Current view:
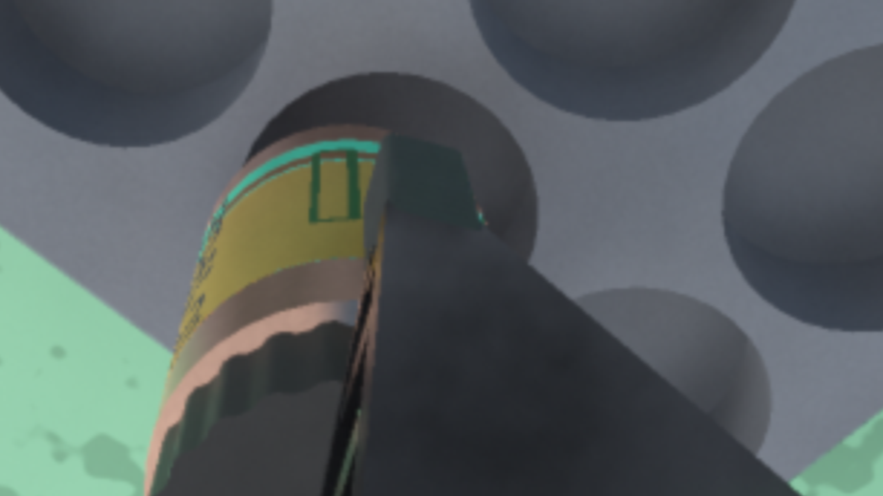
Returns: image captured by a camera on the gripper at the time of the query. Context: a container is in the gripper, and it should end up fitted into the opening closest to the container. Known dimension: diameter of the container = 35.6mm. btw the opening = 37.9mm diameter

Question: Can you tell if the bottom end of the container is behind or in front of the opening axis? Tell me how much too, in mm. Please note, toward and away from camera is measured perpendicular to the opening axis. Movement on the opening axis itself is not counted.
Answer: Behind, 4.8 mm
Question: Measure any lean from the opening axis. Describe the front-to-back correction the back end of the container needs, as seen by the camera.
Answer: Leaning away from the camera
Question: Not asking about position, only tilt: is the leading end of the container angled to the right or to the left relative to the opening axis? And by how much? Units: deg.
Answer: Left, 3.6 degrees
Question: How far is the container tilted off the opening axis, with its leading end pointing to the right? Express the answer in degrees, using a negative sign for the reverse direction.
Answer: -3.6
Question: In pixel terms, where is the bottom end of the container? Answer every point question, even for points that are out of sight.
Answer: x=346, y=261
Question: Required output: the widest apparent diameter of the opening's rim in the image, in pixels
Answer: 303 px
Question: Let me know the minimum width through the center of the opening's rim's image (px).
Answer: 275 px
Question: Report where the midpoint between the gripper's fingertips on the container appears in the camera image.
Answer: x=351, y=391
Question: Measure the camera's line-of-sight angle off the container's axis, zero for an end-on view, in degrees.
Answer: 19.0 degrees
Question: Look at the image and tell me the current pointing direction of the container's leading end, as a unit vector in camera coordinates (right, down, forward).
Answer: [-0.01, -0.40, 0.91]
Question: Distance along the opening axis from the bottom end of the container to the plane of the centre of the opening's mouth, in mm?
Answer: 3.8 mm
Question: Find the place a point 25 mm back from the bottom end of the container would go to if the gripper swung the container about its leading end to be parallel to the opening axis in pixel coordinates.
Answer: x=330, y=362
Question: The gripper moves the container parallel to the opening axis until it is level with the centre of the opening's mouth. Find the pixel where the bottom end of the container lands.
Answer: x=349, y=248
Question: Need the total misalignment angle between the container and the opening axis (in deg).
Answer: 8.5 degrees
